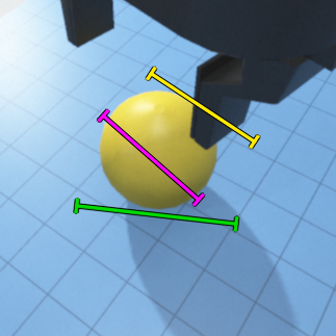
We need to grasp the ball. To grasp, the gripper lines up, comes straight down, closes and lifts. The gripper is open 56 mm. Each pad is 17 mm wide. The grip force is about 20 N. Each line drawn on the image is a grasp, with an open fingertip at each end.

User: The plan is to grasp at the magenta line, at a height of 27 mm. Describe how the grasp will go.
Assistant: It's held firmly, and lifts cleanly.
